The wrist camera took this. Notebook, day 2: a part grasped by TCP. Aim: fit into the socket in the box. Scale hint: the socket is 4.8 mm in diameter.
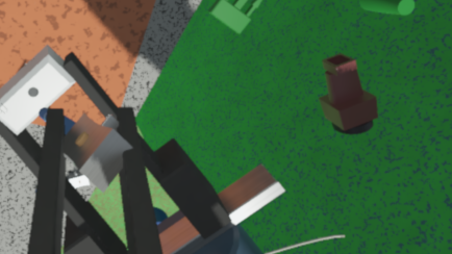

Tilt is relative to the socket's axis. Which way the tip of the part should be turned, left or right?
It should be turned to the right.
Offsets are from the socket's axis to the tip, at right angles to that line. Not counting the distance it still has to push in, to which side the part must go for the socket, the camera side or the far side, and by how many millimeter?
To the far side, 3 mm.
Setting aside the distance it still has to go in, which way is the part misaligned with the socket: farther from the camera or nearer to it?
Nearer
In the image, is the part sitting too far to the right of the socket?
Yes
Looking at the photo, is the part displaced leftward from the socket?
No
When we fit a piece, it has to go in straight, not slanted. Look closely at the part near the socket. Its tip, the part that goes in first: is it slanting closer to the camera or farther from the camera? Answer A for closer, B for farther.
B
